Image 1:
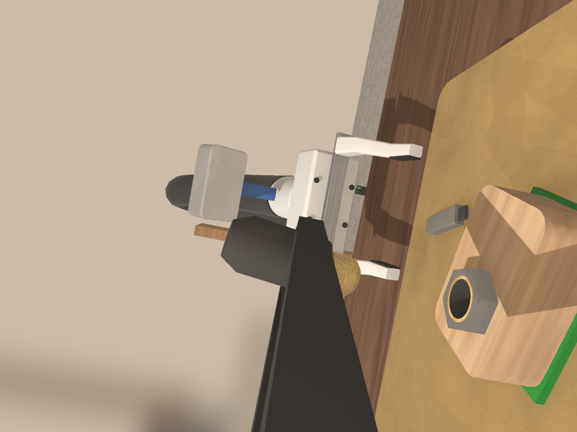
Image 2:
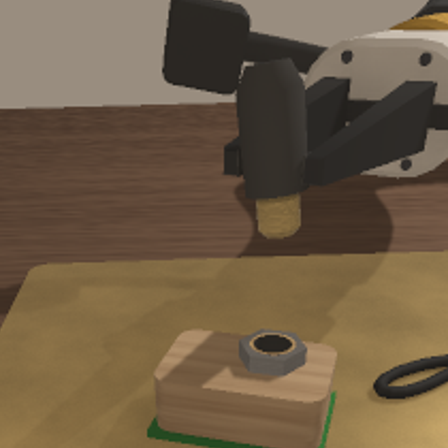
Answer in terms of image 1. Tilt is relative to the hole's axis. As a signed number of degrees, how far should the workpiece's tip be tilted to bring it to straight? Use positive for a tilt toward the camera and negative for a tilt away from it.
+6°
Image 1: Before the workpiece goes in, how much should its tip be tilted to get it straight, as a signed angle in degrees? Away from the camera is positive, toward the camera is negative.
-6°
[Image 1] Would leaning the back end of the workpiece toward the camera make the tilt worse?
Yes
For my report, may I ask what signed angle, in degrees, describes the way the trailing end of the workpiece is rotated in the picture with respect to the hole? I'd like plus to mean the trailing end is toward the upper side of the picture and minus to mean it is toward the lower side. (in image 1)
+7°
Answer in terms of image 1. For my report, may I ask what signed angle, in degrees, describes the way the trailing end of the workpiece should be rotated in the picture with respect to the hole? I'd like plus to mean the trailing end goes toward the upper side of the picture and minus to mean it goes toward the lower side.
-7°
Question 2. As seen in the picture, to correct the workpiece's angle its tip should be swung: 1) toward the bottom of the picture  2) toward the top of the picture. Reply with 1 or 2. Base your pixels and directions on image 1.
2
